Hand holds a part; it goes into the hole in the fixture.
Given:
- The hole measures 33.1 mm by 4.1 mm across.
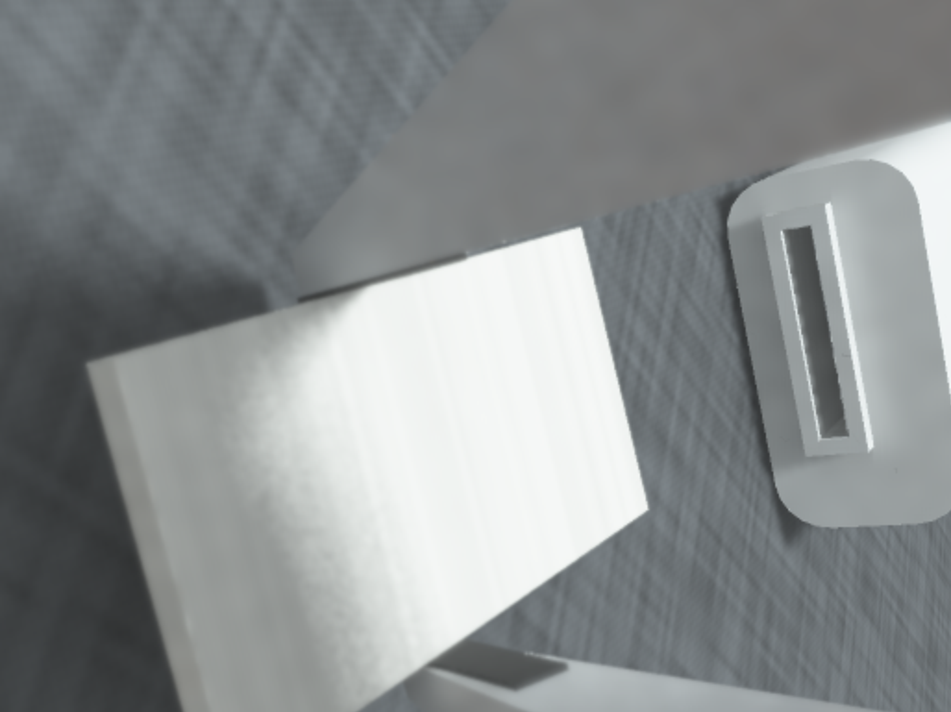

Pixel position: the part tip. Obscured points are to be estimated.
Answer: (603, 371)
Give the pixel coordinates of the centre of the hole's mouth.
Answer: (815, 334)
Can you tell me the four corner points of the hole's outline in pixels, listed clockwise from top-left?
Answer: (782, 231), (809, 226), (847, 436), (820, 439)
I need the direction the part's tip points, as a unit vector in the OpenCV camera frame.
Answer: [0.62, -0.24, 0.75]
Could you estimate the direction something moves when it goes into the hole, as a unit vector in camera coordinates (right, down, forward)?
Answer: [0.61, -0.30, 0.74]
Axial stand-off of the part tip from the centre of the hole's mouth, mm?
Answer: 74.9 mm
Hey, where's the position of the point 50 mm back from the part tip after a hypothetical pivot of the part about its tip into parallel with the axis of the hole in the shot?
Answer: (360, 521)
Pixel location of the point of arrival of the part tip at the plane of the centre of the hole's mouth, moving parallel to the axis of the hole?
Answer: (804, 247)
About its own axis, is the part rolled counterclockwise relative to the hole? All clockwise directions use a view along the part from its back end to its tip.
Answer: Yes
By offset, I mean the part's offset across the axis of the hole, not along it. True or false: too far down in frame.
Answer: False
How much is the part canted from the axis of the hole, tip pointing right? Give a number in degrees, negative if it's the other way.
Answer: 1
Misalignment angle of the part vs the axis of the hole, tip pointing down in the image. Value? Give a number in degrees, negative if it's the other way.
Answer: 3
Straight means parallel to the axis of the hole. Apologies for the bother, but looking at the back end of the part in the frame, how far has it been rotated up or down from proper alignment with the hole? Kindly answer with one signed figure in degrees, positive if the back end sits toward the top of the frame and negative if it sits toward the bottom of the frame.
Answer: +3°
